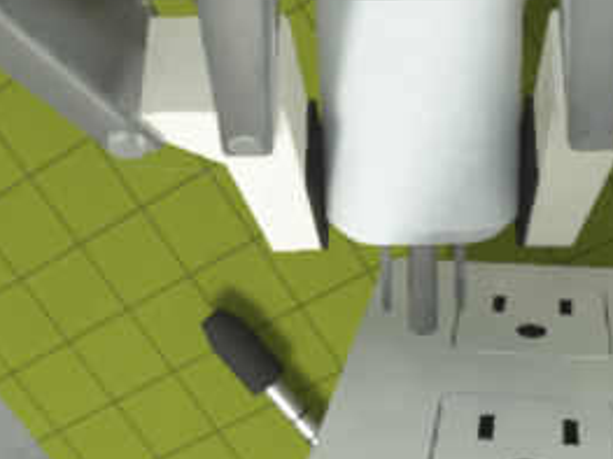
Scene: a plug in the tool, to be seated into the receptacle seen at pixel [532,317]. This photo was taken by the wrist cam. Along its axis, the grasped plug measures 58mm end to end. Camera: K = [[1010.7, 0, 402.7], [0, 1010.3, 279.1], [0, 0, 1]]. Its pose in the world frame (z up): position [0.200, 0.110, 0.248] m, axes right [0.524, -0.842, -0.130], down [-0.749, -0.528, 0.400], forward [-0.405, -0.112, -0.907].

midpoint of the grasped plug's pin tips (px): (423, 315)
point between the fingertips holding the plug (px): (421, 208)
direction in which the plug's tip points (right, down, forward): [0.02, 0.93, 0.38]
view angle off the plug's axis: 66°
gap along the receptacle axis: 7.1 mm
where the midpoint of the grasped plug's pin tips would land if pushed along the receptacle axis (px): (423, 352)
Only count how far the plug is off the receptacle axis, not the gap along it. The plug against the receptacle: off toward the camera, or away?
toward the camera
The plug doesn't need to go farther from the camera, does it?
Yes, it does.
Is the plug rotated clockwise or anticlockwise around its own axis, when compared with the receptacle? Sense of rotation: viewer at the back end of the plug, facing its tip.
anticlockwise
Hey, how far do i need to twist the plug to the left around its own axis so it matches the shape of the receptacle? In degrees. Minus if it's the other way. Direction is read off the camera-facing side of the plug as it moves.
7
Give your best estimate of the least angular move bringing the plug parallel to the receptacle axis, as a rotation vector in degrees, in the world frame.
[1, -1, -1]
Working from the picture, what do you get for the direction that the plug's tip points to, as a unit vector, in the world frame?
[-0.84, -0.55, 0.02]
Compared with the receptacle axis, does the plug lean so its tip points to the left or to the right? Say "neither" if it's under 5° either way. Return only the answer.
neither
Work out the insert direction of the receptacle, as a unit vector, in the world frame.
[-0.85, -0.53, 0.00]
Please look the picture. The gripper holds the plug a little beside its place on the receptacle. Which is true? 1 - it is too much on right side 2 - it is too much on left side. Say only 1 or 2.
2
